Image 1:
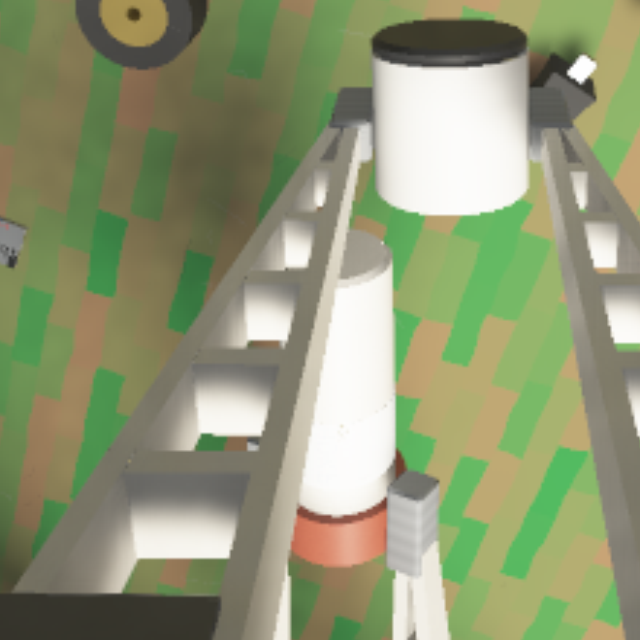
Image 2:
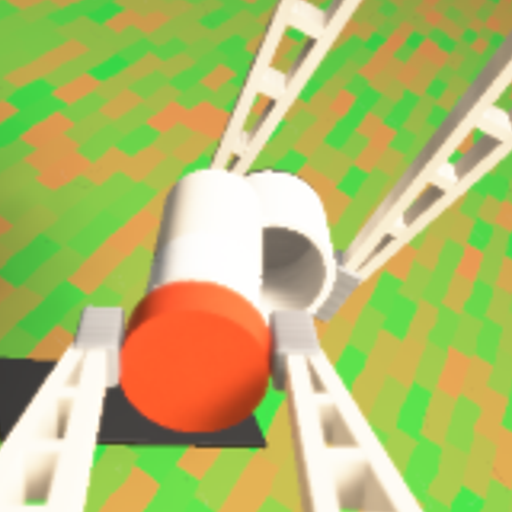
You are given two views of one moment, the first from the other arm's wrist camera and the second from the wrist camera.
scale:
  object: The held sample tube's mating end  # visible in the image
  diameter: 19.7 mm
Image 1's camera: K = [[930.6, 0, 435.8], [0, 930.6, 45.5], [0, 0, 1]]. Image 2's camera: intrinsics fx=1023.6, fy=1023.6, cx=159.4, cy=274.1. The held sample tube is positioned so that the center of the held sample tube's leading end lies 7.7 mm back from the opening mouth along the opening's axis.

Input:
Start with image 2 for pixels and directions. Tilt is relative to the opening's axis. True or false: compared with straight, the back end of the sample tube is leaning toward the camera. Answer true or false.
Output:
false

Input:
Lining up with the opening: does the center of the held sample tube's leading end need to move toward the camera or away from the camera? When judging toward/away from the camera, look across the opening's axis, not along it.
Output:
away

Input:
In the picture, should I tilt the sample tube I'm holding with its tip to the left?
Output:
Yes

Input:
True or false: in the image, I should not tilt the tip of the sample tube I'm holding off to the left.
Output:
False

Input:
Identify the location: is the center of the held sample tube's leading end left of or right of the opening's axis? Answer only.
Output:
left
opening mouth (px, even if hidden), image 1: (451, 186)
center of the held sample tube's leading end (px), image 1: (333, 252)
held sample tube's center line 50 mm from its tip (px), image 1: (343, 496)
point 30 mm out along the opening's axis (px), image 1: (454, 340)
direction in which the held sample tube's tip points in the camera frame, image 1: [0.00, -0.96, -0.29]
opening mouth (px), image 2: (272, 274)
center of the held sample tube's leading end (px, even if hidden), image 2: (212, 212)
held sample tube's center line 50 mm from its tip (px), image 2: (195, 358)
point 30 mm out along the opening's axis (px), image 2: (279, 350)
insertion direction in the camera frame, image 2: [0.05, -0.48, 0.88]
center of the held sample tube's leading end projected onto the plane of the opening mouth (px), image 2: (212, 196)
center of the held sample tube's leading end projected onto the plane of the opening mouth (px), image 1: (331, 209)
